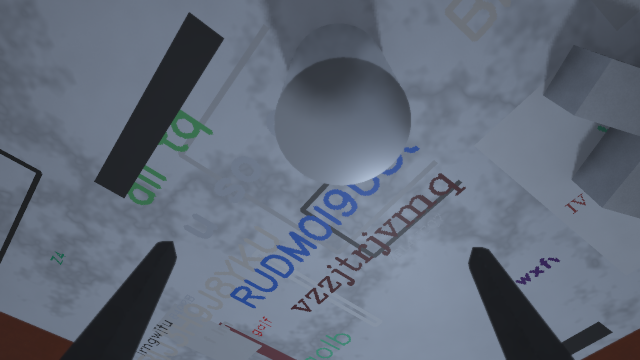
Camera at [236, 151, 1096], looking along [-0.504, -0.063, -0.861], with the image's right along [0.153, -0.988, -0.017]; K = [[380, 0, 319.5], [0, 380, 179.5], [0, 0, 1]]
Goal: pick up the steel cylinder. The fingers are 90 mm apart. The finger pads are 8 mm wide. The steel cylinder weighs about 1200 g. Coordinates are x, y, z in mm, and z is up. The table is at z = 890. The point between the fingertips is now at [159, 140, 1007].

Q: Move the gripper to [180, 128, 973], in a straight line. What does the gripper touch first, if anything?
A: Nothing

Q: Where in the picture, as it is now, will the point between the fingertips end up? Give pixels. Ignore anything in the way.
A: [365, 146]

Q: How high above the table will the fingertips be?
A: 83 mm

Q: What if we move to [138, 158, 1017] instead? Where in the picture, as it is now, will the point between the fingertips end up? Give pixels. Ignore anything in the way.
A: [251, 318]

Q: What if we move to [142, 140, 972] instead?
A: [316, 225]

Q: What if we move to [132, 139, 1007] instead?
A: [312, 312]

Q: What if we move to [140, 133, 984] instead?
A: [332, 252]

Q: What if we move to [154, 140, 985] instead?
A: [320, 221]

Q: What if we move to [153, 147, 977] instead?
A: [301, 208]

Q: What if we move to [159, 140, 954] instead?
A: [323, 168]
